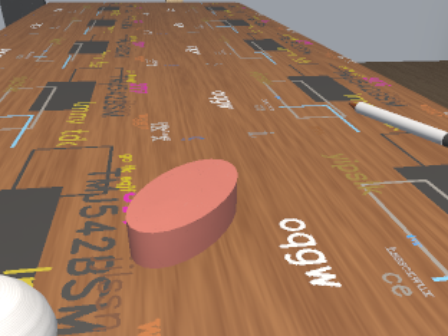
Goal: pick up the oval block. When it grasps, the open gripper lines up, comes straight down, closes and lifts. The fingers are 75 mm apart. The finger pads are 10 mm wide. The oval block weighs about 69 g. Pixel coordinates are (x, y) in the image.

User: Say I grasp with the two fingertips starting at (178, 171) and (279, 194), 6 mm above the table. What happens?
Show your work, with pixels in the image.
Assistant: Way in: clear.
The fingers overlap it by 15 mm from their tips.
They meet a corner or a slope.
That's too steep for friction to hold.
Answer: It slips out as the fingers close.
